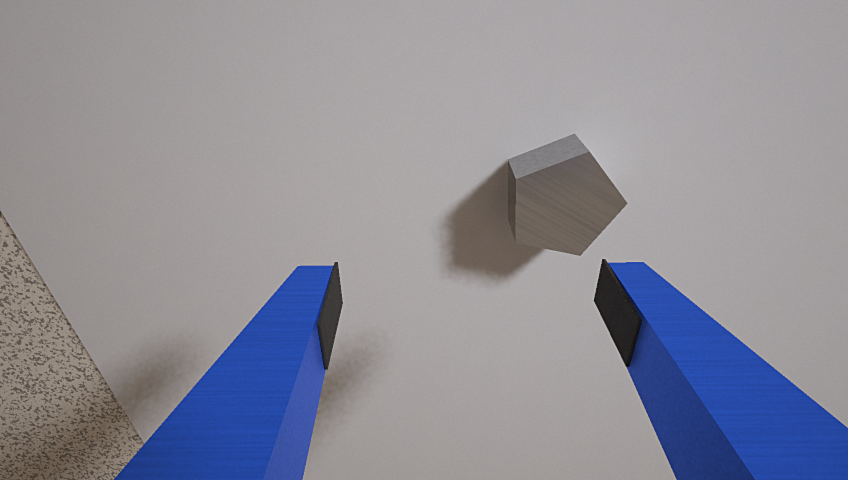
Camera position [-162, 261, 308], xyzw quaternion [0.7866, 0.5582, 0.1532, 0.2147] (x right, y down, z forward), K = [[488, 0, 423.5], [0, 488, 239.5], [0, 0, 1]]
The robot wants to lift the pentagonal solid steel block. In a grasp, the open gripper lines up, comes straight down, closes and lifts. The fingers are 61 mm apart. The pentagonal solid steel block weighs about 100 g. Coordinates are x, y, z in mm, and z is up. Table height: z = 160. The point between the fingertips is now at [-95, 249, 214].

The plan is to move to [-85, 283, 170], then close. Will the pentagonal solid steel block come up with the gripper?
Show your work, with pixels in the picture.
Open fingertips: [471, 197] and [666, 195]
Their height above the table: 10 mm
Way in: clear.
The fingers overlap it by 5 mm from their tips.
Width at the pads: 33 mm
Once gripped, the pads press on it head-on.
Weight: about 100 g
Center of mass: [559, 196], 2 mm horizontally from the middle of where it's gripped
The pads can hold that.
Answer: Yes.
